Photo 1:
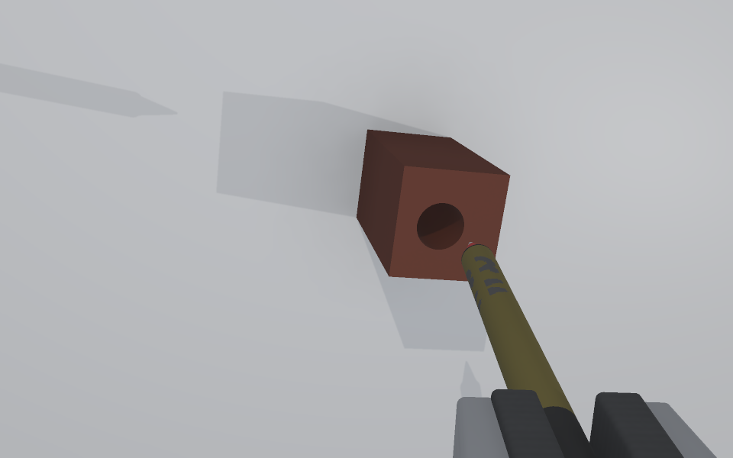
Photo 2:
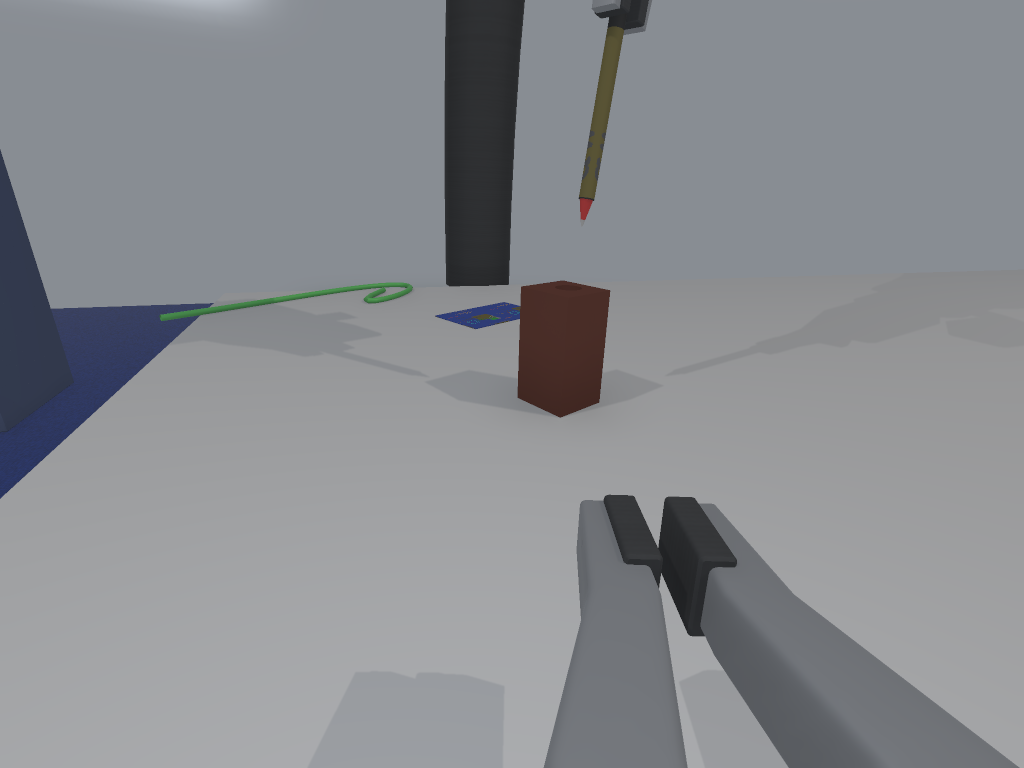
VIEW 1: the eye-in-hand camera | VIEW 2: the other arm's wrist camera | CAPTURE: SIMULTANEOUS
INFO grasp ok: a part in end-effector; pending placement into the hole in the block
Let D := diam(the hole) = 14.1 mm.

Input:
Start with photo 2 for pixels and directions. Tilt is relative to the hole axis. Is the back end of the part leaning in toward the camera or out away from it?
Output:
away

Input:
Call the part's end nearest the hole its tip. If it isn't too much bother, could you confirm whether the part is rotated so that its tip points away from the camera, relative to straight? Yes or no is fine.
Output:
No

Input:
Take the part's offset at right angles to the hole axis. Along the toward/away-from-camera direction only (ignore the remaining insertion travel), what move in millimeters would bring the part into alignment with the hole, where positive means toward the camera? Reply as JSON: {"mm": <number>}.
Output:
{"mm": -2.2}

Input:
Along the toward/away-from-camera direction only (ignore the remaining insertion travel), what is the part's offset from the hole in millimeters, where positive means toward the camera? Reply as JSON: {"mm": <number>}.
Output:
{"mm": 2.2}

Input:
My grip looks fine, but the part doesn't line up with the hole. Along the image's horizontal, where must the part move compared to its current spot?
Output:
To the left of it.

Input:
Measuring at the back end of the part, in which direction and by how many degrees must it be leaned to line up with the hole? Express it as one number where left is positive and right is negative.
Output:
+6°

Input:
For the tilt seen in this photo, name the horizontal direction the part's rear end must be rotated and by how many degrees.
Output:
Left, 6°
